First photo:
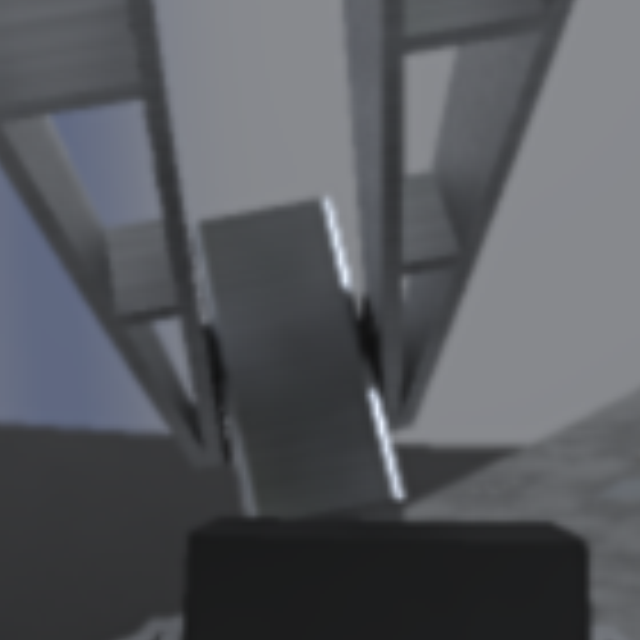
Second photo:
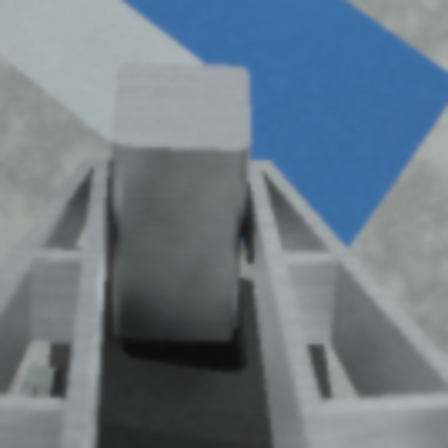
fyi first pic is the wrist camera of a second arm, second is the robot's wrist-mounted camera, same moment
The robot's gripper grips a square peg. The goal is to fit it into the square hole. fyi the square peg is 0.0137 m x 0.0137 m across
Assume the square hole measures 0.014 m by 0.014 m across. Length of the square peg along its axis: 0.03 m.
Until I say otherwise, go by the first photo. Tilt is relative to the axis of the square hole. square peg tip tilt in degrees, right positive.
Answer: 13
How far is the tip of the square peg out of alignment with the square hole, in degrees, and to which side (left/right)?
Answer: 13 degrees, right
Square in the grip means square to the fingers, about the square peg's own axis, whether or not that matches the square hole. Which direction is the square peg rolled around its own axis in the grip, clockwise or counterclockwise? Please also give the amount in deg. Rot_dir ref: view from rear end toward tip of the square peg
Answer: 2° clockwise
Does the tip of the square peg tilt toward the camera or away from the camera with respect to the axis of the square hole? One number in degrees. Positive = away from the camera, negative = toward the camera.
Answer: 1
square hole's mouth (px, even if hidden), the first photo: (349, 568)
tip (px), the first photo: (328, 534)
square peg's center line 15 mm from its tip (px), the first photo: (294, 382)
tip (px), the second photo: (174, 296)
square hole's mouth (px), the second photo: (182, 319)
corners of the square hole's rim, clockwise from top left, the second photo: (124, 267), (236, 286), (243, 371), (122, 353)
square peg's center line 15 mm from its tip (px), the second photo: (178, 207)
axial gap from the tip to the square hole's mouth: 3.3 mm
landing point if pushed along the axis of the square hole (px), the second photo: (166, 314)
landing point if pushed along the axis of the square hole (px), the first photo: (327, 568)
